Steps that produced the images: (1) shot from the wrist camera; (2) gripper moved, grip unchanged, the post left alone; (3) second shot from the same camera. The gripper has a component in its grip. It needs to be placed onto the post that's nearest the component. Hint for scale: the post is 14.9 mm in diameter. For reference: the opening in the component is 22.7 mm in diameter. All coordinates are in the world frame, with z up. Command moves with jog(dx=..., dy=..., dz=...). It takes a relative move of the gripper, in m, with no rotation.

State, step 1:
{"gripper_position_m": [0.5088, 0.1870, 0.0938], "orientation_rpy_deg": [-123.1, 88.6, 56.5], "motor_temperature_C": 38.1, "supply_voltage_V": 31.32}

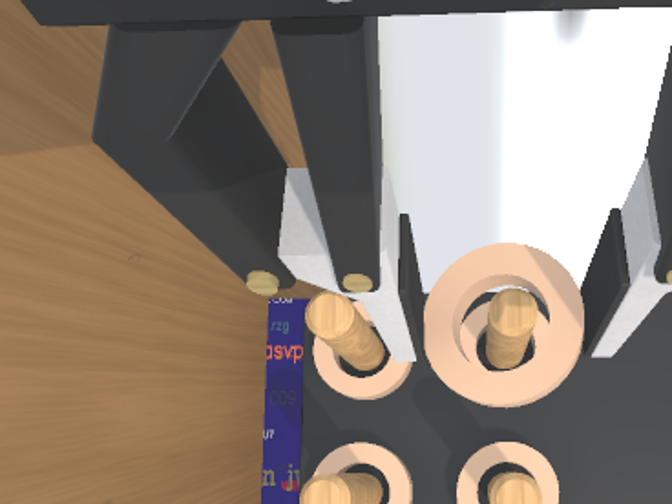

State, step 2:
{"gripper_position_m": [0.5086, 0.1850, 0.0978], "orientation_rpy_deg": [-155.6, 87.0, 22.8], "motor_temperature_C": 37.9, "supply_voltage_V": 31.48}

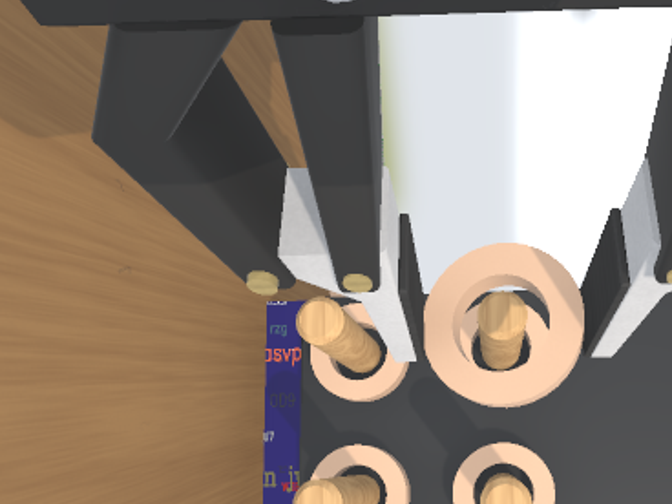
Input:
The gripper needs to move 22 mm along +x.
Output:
jog(dx=0.0220, dy=0.0000, dz=0.0000)
